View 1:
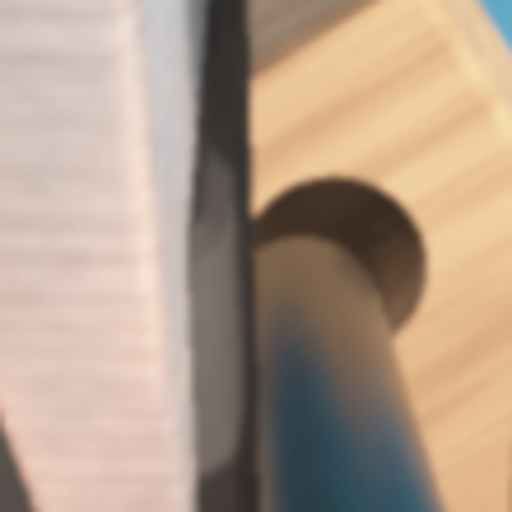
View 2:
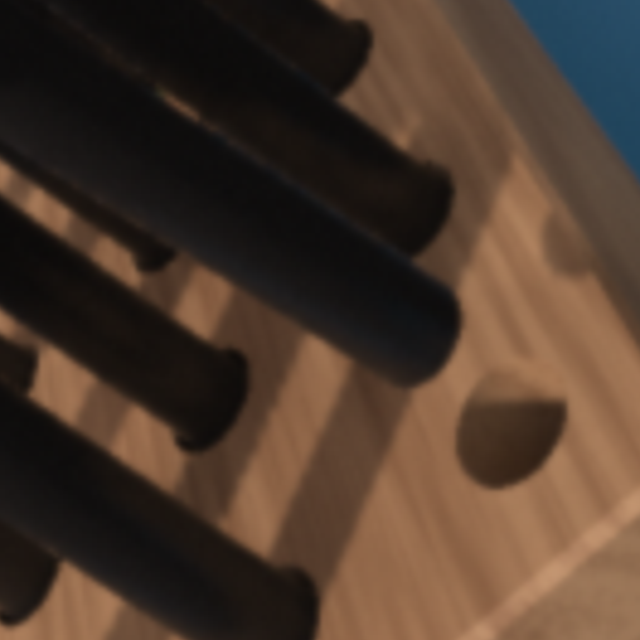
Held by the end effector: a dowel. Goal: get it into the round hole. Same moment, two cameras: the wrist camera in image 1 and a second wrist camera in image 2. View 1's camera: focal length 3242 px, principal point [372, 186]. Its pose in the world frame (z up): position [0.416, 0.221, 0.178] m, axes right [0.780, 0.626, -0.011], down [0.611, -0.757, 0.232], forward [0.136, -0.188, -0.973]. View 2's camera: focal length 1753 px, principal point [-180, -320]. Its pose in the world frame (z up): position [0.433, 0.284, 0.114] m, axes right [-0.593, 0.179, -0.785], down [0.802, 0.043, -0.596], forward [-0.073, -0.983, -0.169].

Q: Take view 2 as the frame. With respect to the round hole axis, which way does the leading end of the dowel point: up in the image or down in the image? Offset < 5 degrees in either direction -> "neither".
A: neither
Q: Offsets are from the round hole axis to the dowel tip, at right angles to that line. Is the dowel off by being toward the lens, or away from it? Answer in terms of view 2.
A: Away from the lens, 0.8 mm.
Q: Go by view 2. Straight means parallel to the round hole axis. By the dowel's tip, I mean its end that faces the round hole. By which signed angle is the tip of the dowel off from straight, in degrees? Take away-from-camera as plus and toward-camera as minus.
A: +4°
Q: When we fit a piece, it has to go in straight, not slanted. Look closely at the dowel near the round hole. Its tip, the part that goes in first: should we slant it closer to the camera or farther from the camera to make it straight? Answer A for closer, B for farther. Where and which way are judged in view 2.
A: A
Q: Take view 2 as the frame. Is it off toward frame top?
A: Yes
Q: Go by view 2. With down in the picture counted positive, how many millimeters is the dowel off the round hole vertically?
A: -0.9 mm
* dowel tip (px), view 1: [300, 316]
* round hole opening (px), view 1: [334, 267]
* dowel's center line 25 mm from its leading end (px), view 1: [338, 492]
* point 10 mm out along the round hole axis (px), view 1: [328, 328]
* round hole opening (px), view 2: [510, 420]
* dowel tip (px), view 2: [417, 333]
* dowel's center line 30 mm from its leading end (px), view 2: [32, 85]
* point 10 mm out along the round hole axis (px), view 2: [389, 332]
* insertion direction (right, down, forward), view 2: [0.78, 0.60, 0.17]
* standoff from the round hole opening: 7.8 mm
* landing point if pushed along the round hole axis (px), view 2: [510, 401]
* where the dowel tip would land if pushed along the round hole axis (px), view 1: [306, 269]
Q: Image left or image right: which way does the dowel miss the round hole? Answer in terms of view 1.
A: Image left
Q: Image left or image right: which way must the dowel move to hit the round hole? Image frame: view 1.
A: Image right
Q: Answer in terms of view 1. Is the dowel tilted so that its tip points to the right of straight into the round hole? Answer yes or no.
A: no
